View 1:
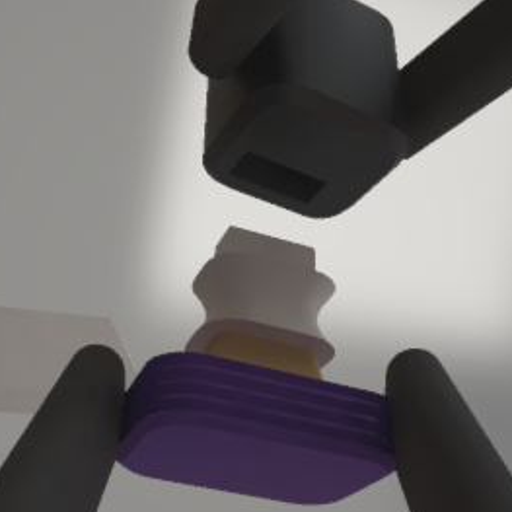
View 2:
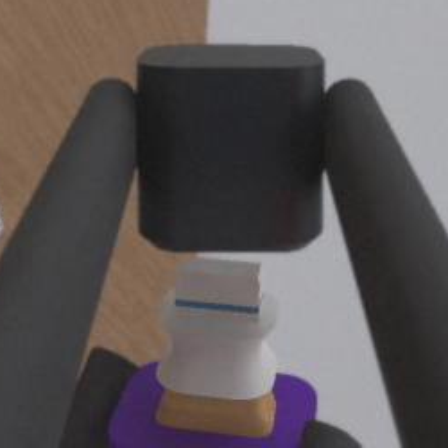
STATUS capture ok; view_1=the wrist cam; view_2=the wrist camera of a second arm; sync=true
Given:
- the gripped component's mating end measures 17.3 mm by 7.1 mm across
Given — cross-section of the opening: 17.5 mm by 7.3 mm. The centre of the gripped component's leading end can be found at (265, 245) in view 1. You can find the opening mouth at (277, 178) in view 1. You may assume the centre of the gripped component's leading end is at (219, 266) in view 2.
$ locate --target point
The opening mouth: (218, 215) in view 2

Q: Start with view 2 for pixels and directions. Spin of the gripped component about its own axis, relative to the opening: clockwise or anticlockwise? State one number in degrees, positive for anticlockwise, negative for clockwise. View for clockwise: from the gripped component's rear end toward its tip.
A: 9
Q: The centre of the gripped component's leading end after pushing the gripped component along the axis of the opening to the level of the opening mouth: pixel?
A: (220, 207)
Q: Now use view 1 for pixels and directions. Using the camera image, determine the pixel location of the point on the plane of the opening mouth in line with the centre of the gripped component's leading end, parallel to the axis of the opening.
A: (265, 192)
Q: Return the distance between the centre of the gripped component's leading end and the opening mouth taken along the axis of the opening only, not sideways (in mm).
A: 12.6
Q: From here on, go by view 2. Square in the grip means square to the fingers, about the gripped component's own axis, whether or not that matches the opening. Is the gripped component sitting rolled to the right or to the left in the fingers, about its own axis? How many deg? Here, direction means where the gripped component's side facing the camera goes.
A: 21 degrees right
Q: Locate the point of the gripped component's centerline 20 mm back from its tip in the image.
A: (217, 356)
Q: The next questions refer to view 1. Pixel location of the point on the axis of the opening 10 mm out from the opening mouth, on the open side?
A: (277, 220)
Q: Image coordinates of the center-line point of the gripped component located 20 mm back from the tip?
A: (259, 341)
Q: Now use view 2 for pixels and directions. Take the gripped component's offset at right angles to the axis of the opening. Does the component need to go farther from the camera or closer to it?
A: Closer to the camera, by 4.7 mm.
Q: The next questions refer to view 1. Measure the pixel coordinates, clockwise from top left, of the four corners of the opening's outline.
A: (247, 152), (326, 183), (305, 203), (228, 174)
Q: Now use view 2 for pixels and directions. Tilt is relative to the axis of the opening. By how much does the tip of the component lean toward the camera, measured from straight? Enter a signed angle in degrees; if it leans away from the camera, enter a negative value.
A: 3°
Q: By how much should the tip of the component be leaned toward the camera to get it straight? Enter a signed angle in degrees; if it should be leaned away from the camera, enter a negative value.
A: -3°
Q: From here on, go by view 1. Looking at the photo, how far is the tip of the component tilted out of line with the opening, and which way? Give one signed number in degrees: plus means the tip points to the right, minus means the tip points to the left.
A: 3°
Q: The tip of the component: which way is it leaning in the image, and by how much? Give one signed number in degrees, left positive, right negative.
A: -3°
